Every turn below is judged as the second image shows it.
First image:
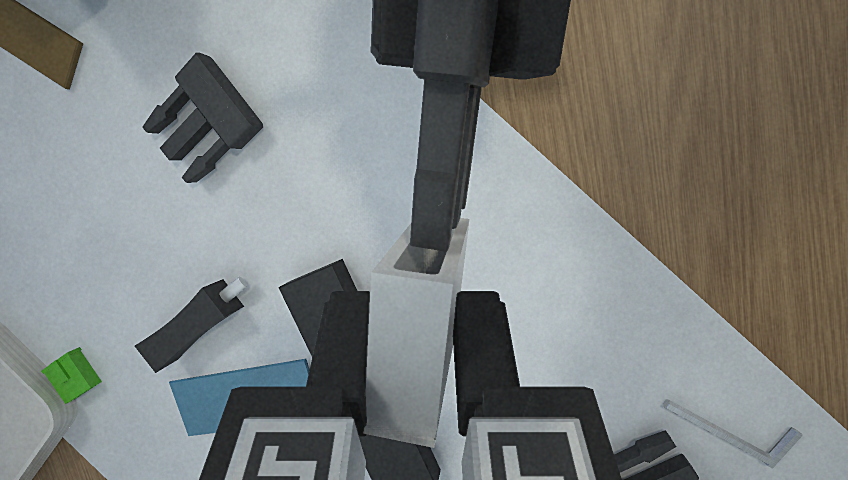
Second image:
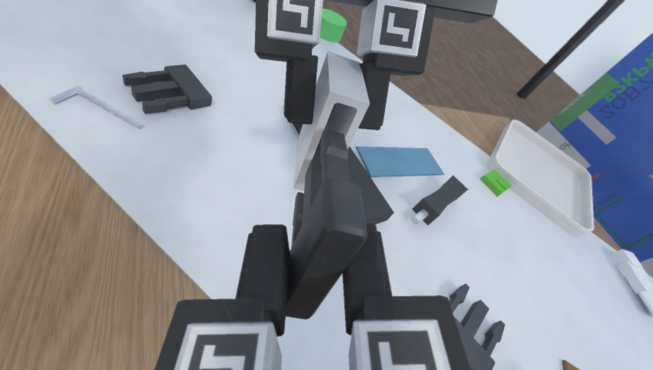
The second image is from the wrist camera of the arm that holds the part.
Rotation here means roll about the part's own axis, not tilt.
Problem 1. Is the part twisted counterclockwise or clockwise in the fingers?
clockwise
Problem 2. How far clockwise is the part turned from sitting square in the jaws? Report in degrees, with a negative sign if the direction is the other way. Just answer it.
20.3
